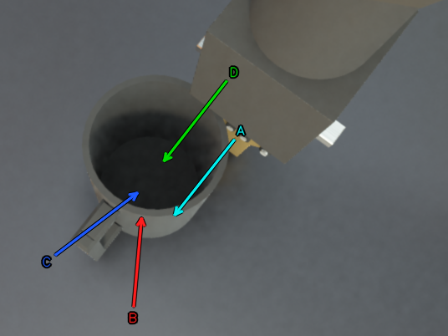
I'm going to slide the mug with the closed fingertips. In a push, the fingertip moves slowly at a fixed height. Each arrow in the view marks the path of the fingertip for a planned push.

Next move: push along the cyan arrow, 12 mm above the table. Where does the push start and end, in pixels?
From (234, 140) to (175, 214)

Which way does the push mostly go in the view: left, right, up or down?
down

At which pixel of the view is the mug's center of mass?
(145, 177)

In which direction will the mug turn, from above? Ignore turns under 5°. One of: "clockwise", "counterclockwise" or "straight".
clockwise
